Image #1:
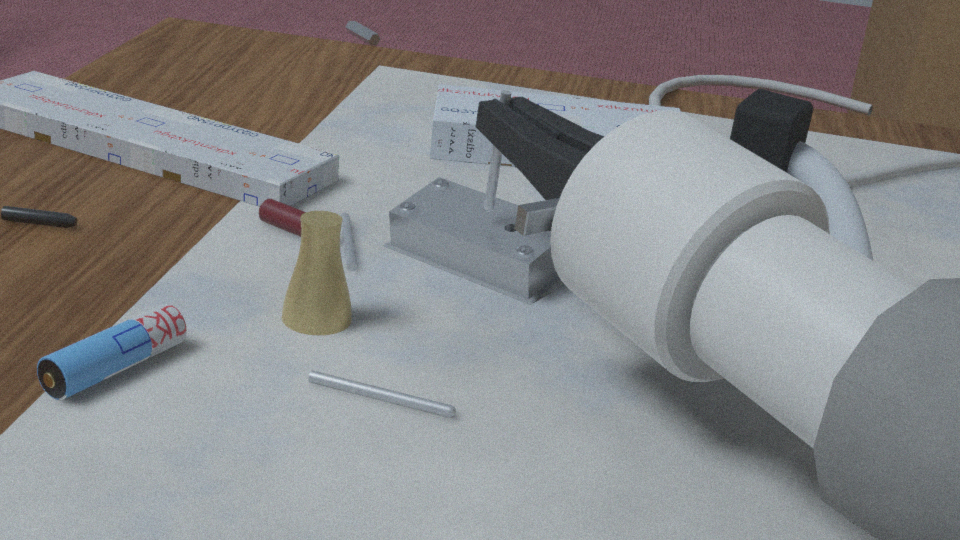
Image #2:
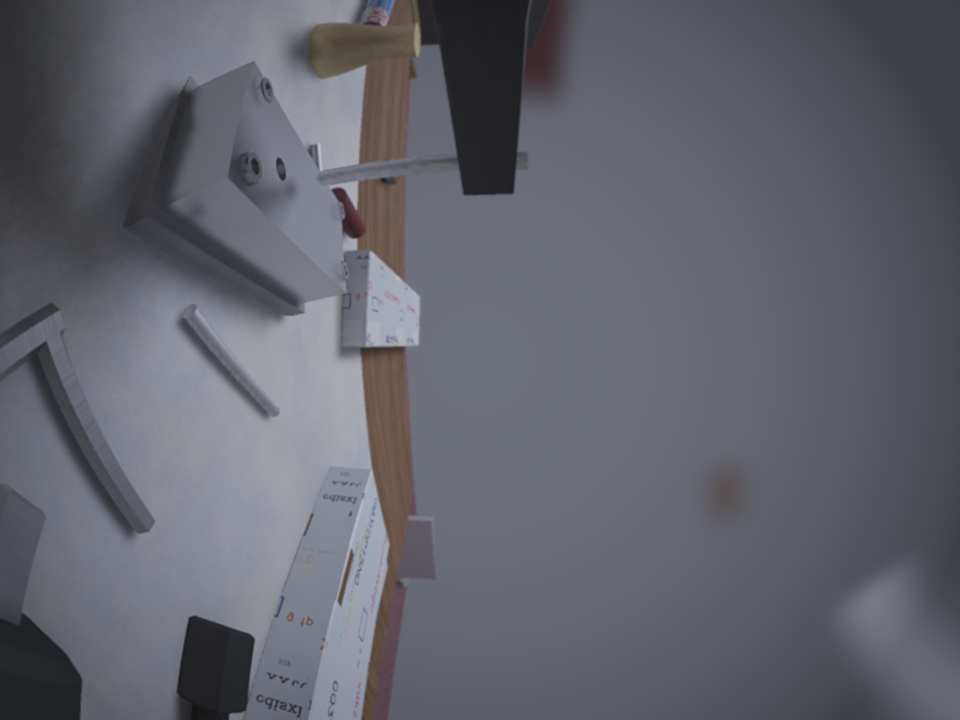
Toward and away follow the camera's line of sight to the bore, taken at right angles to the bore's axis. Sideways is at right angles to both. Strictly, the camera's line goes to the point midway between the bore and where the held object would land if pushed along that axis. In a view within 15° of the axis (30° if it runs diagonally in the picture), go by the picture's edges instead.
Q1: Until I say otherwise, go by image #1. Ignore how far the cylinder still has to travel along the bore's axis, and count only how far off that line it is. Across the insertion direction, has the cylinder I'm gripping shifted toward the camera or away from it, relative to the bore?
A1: It has shifted away from the camera.
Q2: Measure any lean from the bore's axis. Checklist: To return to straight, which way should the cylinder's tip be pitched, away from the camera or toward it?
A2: The tip should be pitched 5.4° away from the camera.
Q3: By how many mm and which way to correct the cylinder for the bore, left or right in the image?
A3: 9 mm right
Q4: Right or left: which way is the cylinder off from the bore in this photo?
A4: It's off to the left.
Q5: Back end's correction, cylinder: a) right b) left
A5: b
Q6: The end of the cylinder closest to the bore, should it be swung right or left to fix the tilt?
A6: It should be swung right.
